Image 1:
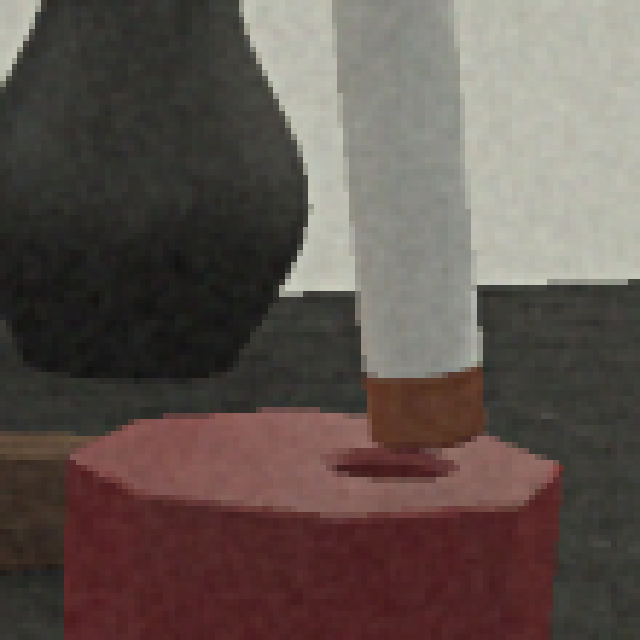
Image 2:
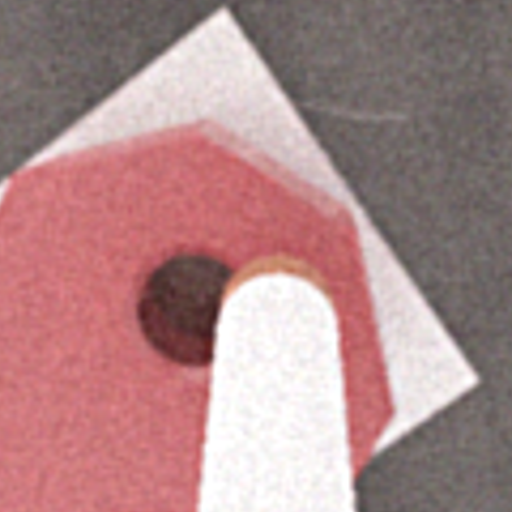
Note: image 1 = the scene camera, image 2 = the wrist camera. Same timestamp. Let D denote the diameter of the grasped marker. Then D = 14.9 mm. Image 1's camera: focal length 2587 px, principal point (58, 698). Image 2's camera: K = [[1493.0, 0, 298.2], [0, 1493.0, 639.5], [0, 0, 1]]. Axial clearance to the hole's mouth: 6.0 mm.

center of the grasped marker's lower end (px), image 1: (427, 438)
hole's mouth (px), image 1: (387, 464)
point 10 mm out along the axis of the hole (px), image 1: (392, 390)
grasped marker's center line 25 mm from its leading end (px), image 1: (412, 245)
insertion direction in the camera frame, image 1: [-0.02, 0.95, 0.31]
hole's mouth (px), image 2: (193, 313)
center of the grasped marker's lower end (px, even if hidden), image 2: (278, 308)
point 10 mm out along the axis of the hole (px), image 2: (188, 326)
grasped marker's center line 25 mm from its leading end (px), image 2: (277, 375)
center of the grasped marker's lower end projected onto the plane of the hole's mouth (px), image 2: (278, 301)
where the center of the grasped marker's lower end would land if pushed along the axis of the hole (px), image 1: (424, 484)
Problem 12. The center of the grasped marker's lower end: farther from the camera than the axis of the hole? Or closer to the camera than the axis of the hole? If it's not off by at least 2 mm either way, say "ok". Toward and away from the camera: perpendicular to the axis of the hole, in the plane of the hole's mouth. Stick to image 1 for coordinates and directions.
closer
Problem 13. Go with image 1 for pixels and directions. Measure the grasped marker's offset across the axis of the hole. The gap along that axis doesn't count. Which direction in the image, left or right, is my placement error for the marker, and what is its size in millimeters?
Right, 5 mm
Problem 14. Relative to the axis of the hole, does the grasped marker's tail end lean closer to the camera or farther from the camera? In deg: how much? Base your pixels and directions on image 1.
3° closer
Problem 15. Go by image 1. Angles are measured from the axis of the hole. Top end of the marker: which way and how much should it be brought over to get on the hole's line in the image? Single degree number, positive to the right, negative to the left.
8°
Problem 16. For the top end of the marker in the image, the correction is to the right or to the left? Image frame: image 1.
right
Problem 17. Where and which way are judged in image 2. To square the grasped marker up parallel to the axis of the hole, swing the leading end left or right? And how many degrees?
0°
